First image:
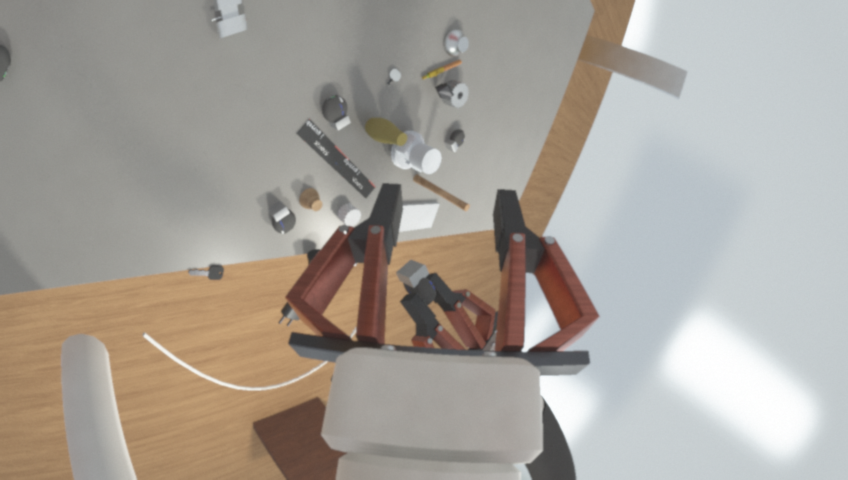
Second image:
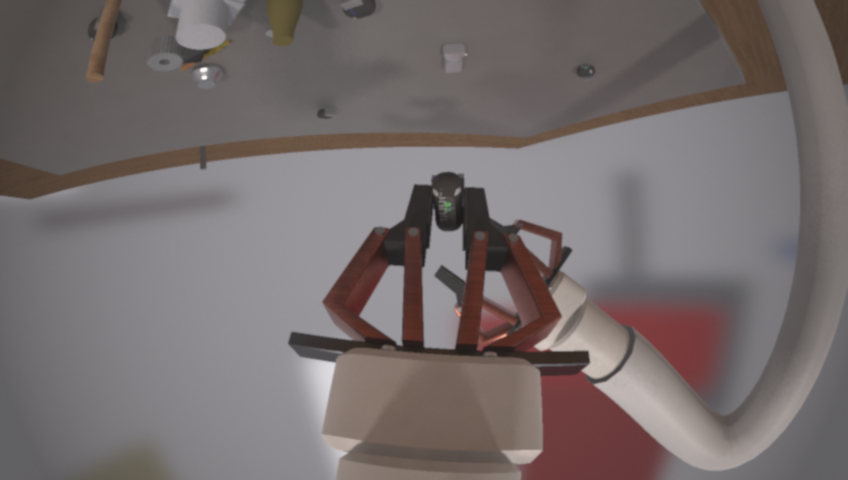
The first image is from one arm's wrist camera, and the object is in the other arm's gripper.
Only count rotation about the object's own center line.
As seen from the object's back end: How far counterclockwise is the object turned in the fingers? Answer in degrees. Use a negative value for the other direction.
6

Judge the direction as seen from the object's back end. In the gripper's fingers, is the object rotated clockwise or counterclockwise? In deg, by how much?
counterclockwise, 6°

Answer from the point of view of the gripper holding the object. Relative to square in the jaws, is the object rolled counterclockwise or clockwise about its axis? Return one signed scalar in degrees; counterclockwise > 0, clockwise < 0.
6
